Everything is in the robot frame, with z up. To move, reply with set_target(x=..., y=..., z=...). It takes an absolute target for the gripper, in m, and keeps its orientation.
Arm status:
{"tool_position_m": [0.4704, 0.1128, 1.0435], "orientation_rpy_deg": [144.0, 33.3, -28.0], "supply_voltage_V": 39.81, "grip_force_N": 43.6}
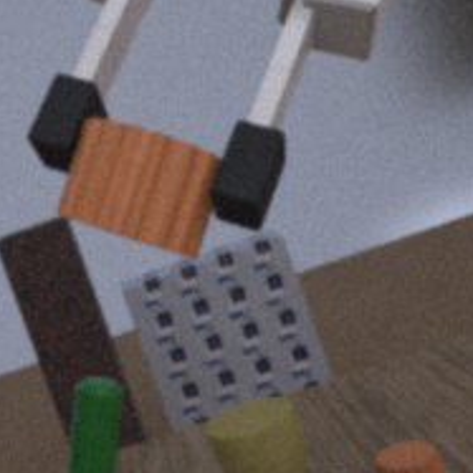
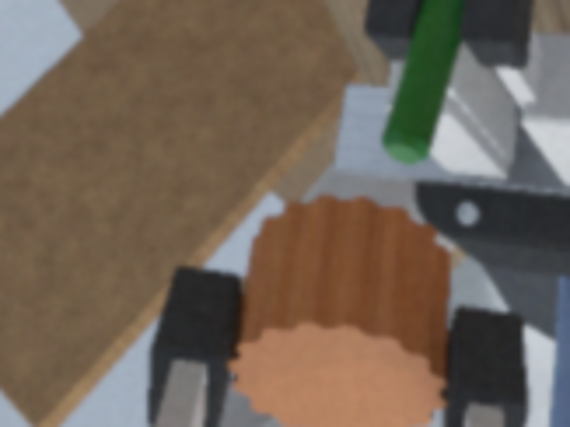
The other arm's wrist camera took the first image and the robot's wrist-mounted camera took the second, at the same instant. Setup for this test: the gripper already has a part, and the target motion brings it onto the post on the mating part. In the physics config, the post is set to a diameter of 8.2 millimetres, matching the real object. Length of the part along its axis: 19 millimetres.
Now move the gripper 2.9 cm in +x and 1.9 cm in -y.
set_target(x=0.4994, y=0.0938, z=1.0435)
